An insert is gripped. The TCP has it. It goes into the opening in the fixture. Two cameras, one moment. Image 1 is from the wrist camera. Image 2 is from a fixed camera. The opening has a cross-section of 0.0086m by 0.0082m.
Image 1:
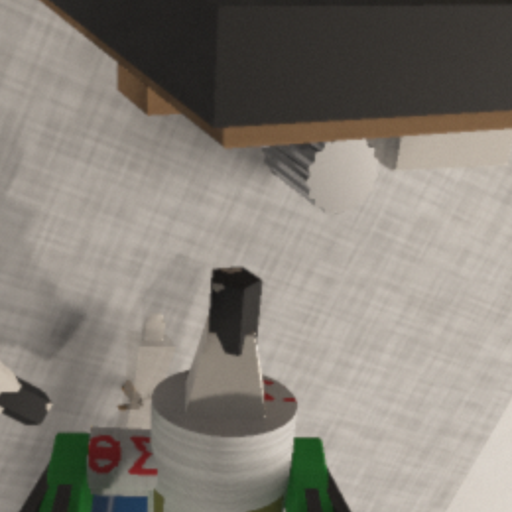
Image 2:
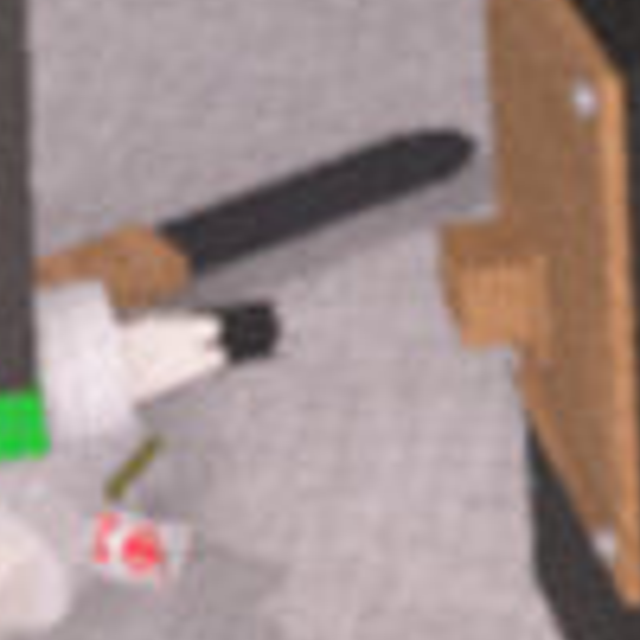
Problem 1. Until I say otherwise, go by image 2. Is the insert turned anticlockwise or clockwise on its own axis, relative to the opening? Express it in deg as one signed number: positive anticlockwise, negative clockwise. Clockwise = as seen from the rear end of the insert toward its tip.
23
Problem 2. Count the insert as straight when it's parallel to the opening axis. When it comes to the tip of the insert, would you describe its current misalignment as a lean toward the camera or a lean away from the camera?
Toward
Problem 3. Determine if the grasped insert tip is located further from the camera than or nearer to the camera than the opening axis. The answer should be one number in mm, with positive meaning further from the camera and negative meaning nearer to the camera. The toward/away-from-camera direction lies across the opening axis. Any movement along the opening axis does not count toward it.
-8.9
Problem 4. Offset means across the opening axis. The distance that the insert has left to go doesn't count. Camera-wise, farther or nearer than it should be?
Nearer
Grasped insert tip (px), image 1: (234, 277)
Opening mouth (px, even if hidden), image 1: (175, 100)
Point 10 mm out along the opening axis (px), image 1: (174, 173)
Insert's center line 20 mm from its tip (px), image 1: (225, 392)
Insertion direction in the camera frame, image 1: [0.10, -0.84, -0.53]
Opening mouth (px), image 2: (450, 287)
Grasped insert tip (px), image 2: (276, 324)
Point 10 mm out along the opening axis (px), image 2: (376, 299)
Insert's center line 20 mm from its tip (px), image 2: (125, 354)
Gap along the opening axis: 24.9 mm
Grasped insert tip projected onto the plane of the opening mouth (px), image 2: (466, 296)
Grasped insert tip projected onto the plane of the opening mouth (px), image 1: (243, 105)
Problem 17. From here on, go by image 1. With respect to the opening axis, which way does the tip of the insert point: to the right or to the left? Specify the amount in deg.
1 degree right
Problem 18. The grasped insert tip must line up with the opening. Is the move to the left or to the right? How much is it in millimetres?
8.9 mm left
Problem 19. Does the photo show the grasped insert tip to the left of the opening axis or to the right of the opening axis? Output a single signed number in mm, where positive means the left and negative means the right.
-8.9
